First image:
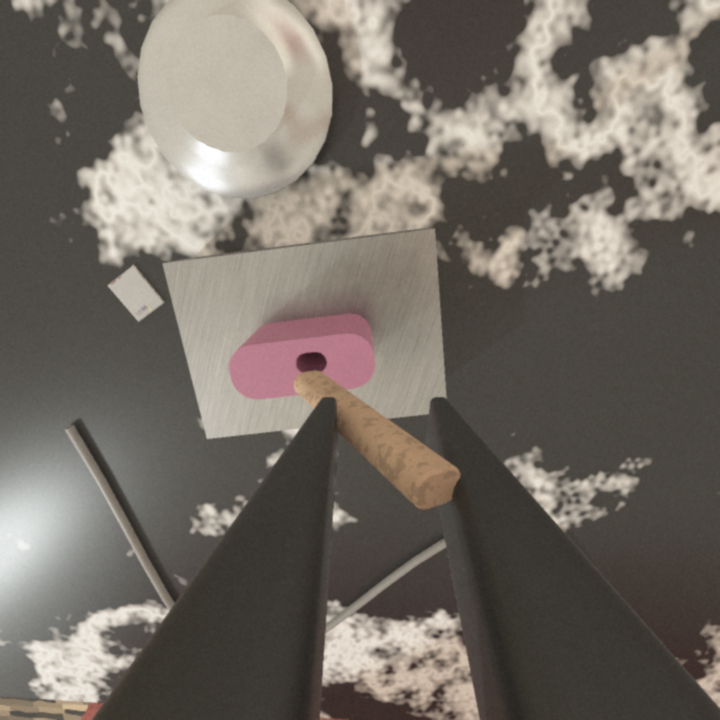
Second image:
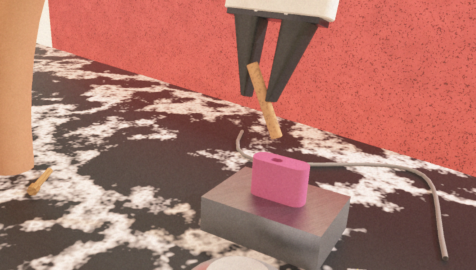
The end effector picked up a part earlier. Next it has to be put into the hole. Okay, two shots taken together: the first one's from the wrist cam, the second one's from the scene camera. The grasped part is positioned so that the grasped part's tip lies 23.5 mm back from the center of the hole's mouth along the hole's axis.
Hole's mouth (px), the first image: (311, 363)
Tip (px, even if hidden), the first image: (309, 382)
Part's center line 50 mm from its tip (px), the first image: (376, 437)
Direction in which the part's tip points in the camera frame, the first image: [-0.44, -0.23, 0.87]
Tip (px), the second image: (276, 137)
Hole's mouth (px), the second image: (276, 160)
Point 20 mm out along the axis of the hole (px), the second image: (278, 141)
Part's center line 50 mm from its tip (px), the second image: (260, 89)
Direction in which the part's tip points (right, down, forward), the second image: [0.32, 0.94, 0.10]
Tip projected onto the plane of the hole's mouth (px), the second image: (275, 159)
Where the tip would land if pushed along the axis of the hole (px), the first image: (316, 362)

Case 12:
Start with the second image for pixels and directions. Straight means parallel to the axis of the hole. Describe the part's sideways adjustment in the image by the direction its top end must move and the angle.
Right, 23°

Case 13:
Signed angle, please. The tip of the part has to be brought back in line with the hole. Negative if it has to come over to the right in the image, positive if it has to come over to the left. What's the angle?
23°

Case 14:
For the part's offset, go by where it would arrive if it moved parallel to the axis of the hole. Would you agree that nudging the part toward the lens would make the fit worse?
No

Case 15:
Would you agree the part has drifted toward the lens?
No

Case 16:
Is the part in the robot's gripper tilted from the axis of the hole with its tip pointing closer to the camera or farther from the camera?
Closer

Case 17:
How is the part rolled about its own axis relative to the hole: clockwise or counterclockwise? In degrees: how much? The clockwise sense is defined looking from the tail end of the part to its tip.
Clockwise, 7°

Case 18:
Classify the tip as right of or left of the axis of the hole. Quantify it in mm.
Left, 1.8 mm

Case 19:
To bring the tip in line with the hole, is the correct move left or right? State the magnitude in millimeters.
Right, 1.8 mm

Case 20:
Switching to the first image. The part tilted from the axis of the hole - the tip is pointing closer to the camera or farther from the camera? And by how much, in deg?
Farther, 11°

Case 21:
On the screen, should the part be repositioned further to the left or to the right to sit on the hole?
It should be repositioned further to the left.

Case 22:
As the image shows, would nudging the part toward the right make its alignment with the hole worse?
Yes
